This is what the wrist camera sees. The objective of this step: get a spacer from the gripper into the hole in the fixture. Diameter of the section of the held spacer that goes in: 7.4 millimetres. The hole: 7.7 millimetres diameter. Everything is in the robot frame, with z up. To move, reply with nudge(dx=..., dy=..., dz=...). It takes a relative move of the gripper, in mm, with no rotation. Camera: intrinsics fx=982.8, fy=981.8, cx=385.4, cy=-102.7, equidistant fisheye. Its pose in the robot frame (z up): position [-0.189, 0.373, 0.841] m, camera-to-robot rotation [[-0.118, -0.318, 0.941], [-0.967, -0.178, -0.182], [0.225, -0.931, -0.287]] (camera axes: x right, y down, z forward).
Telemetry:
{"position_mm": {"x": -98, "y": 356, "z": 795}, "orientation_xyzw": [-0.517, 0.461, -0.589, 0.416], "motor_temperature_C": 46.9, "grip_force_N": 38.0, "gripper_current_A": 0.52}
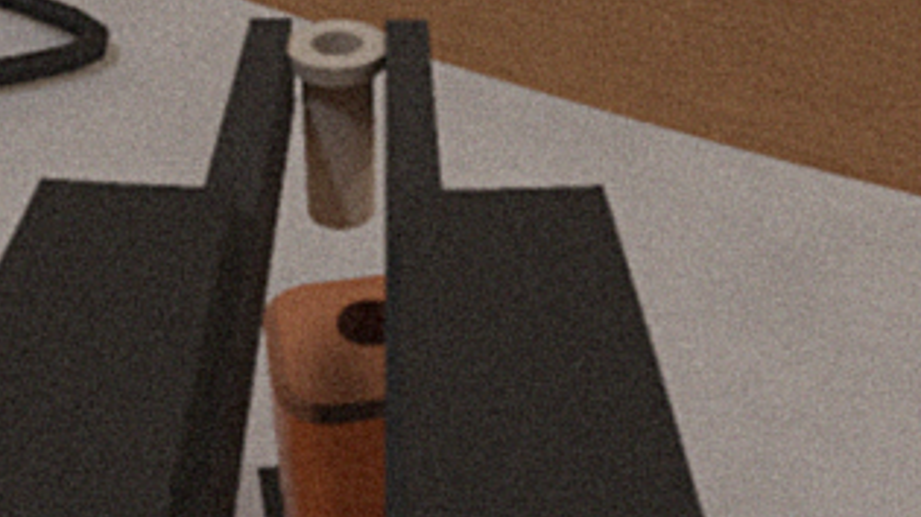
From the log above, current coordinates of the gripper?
{"x": -98, "y": 356, "z": 795}
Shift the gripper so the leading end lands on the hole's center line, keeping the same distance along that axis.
nudge(dx=-6, dy=-2, dz=0)
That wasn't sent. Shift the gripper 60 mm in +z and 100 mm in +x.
nudge(dx=100, dy=0, dz=60)
